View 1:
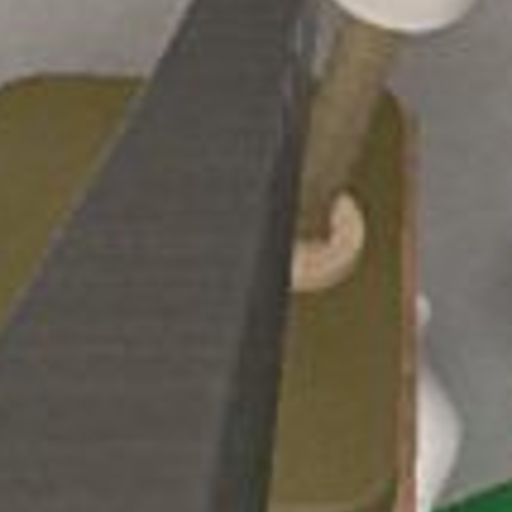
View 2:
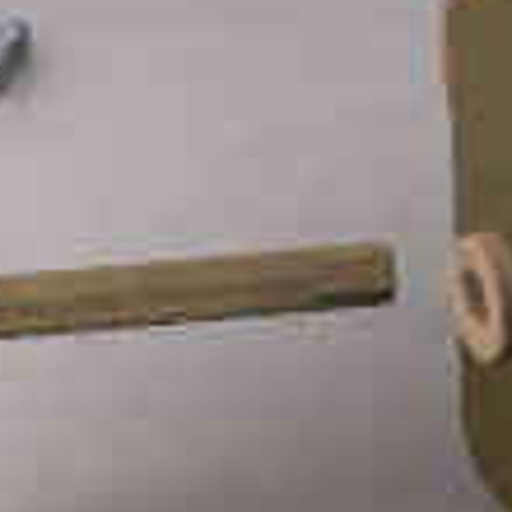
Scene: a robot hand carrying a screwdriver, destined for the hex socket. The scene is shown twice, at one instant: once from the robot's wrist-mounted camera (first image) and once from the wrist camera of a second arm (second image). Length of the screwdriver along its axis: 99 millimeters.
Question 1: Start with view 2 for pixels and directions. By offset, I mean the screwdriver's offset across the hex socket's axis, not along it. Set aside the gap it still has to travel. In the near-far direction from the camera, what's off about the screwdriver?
It's too near the camera.
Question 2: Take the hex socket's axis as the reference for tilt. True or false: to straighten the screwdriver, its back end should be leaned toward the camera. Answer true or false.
true
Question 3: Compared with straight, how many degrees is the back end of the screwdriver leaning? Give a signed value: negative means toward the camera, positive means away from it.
+12°
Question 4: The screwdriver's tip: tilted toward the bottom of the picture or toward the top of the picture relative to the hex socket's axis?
Down
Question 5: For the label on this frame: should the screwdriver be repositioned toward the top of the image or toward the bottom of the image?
Bottom
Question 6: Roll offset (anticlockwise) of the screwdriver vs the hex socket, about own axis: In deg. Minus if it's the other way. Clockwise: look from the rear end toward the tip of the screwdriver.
0
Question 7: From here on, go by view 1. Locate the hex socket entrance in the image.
(307, 227)
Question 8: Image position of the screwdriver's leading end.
(300, 221)
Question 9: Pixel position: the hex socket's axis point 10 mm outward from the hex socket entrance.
(305, 188)
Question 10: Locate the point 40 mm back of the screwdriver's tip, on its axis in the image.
(366, 46)
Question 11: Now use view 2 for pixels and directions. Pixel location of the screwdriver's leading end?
(391, 272)
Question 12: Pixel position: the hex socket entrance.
(473, 300)
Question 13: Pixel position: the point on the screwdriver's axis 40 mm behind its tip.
(82, 300)
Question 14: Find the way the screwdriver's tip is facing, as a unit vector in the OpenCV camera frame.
[0.99, -0.08, 0.07]
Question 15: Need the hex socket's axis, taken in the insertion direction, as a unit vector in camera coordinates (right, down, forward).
[0.95, -0.16, 0.28]
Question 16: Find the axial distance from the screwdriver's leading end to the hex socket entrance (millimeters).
11.4 mm
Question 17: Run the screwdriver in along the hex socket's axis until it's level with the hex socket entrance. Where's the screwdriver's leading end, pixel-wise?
(472, 254)
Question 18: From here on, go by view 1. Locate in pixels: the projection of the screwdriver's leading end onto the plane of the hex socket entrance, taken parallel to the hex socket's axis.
(303, 265)
